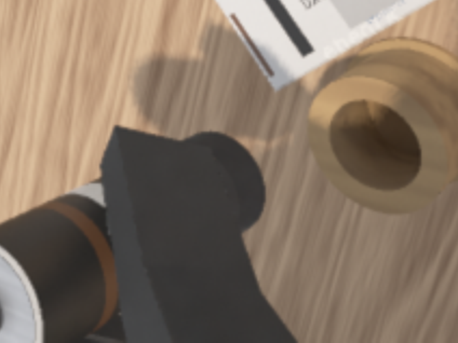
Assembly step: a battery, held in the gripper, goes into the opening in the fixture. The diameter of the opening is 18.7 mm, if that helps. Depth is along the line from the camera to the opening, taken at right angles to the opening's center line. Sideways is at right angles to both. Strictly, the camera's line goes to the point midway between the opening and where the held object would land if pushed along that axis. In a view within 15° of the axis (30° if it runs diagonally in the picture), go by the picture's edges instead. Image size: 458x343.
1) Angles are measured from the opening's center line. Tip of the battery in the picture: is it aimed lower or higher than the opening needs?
lower
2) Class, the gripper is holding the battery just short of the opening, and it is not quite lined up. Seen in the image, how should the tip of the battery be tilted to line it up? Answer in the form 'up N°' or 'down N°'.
up 3°
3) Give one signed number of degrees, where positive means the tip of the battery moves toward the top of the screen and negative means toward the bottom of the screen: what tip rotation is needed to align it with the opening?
3
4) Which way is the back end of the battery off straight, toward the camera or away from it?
Toward the camera, by 6°.
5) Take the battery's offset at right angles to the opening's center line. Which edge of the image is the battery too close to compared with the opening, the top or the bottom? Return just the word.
top
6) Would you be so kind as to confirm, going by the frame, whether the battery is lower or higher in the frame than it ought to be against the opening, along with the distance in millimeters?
Higher, 11.5 mm
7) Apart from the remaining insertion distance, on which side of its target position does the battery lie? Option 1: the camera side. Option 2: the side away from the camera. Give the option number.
2
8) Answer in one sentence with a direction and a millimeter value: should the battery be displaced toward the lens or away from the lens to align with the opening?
It should be displaced 6.0 mm toward the lens.
